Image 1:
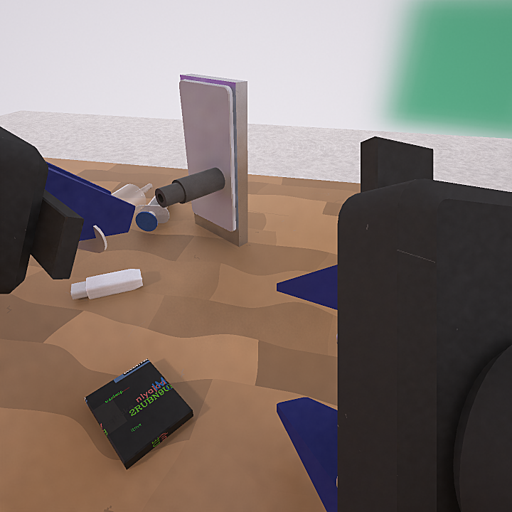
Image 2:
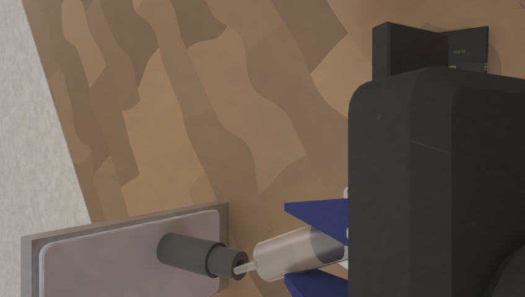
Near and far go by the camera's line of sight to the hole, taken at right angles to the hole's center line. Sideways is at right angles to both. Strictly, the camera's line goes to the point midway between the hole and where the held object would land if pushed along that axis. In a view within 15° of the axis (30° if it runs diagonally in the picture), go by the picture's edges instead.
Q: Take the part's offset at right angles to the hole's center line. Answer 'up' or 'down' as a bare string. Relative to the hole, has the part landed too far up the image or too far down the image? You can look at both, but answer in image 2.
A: down
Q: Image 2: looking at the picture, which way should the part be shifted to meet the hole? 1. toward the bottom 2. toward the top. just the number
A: 2
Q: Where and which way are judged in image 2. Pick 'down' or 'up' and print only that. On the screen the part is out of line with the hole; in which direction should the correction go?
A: up
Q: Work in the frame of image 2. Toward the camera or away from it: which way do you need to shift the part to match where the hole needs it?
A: Away
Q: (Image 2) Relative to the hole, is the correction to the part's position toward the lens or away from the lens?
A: Away from the lens
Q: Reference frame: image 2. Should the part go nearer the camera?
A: No
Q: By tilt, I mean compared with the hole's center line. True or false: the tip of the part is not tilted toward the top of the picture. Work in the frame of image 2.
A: True
